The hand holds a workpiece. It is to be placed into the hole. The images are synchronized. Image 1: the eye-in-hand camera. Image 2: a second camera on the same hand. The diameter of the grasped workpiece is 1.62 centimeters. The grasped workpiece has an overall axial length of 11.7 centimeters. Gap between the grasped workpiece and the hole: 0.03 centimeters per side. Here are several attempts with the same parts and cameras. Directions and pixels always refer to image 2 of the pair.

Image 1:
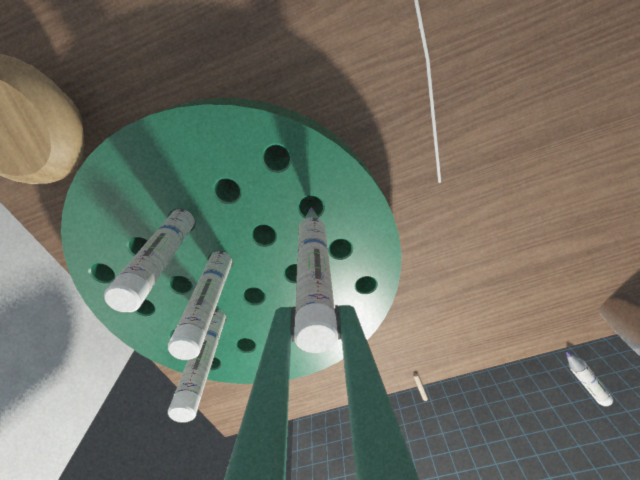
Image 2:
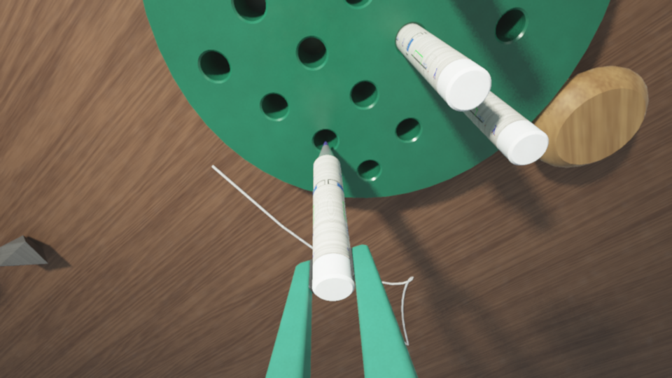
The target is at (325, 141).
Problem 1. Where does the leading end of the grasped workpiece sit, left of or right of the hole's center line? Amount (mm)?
0.0 mm
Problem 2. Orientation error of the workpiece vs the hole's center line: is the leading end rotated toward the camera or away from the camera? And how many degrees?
0°
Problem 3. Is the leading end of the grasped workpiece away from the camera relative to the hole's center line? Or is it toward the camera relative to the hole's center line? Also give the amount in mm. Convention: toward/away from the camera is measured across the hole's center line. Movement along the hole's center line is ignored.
0.1 mm toward
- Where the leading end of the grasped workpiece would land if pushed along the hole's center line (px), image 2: (325, 141)
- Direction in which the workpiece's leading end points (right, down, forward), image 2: [-0.05, -0.60, 0.80]

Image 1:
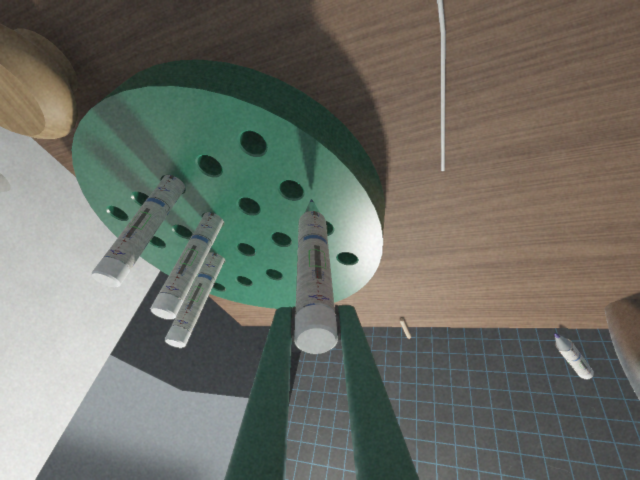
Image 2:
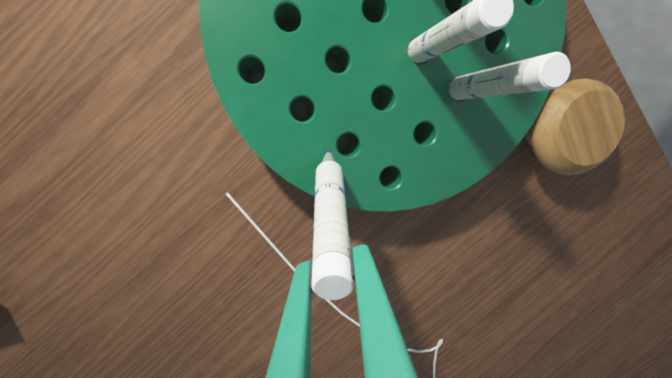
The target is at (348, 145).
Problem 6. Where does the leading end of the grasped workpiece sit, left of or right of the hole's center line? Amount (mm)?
14.9 mm left
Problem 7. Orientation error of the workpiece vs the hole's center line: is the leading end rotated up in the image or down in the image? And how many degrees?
21° up
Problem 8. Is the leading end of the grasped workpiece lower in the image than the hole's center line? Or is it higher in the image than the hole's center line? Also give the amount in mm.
3.2 mm lower
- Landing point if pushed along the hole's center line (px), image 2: (327, 149)
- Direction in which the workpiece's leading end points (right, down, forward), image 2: [-0.04, -0.55, 0.83]

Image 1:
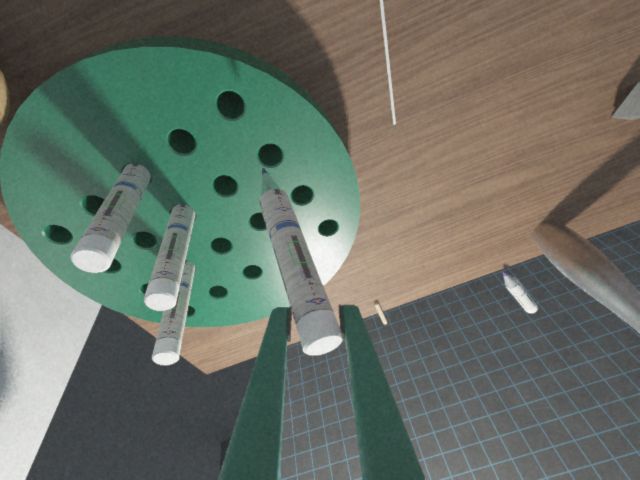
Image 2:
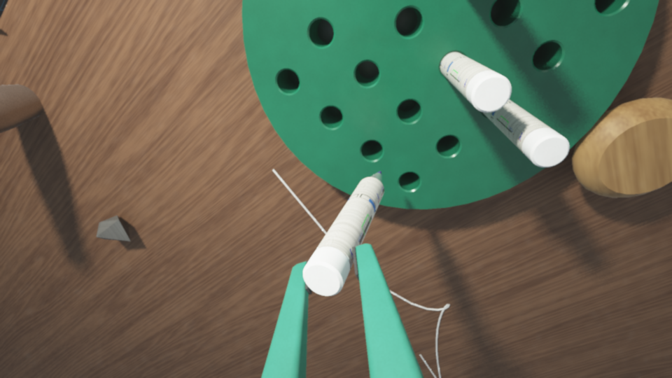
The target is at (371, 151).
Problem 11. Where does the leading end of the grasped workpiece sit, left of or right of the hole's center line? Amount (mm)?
6.8 mm right
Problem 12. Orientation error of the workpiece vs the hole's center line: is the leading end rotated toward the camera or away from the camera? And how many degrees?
5° away
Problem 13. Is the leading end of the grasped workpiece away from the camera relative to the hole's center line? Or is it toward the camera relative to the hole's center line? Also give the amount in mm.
3.5 mm away
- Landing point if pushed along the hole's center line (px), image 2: (380, 155)
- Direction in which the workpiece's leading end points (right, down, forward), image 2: [0.31, -0.40, 0.86]
